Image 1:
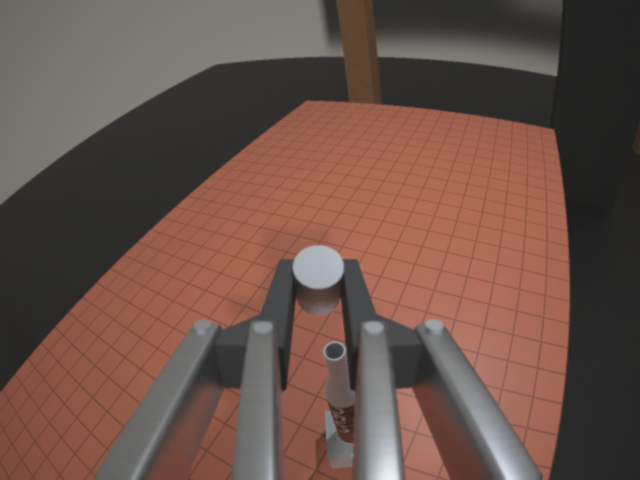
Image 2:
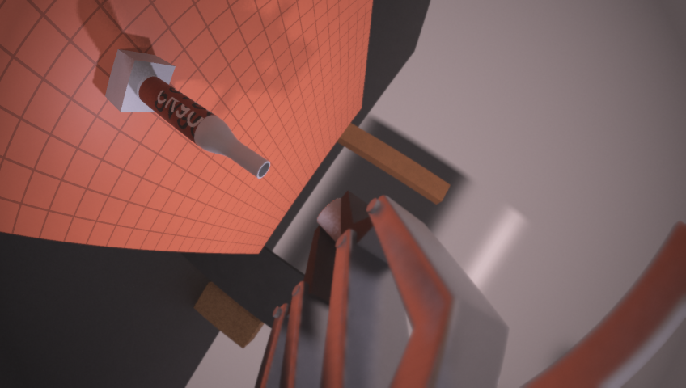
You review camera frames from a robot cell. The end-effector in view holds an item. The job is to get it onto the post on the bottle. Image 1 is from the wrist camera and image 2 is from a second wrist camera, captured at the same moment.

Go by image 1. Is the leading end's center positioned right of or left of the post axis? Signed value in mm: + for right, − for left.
-1.6

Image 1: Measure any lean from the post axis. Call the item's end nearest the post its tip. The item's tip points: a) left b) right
a

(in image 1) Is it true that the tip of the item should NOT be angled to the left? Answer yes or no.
yes

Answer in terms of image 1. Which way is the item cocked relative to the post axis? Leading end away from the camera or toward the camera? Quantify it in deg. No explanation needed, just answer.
Away, 15°

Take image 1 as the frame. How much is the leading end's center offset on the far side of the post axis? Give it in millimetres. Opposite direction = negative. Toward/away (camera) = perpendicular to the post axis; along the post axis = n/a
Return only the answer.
0.3
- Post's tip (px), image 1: [334, 350]
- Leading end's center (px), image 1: [318, 296]
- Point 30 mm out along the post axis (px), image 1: [325, 311]
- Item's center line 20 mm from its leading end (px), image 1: [318, 268]
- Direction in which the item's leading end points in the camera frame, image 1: [0.00, 0.57, 0.82]
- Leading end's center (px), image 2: [329, 210]
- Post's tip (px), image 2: [264, 170]
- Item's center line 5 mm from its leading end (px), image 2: [336, 217]
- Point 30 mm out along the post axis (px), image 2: [311, 202]
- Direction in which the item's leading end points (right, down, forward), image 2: [-0.68, -0.67, 0.30]
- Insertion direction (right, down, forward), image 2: [-0.83, -0.54, 0.12]
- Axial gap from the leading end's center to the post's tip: 39.3 mm
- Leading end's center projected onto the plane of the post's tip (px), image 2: [265, 167]
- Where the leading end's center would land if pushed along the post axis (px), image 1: [330, 351]
